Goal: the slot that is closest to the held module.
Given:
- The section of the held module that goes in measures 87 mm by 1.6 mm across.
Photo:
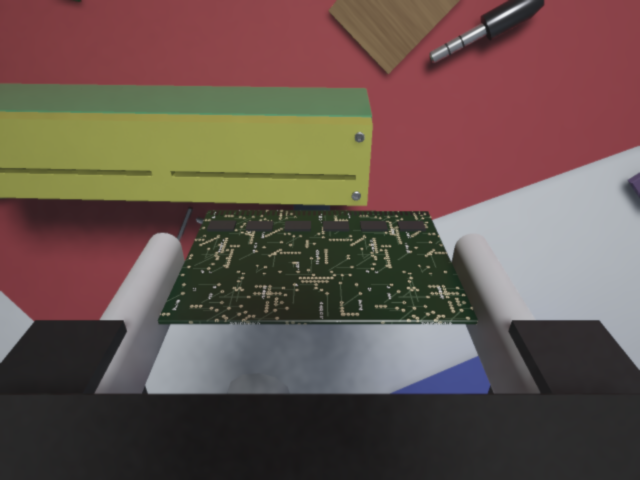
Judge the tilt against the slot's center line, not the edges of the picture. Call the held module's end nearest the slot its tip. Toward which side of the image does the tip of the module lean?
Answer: Left

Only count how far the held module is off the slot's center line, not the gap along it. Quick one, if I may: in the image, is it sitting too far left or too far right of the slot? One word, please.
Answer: right

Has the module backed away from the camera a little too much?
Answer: No
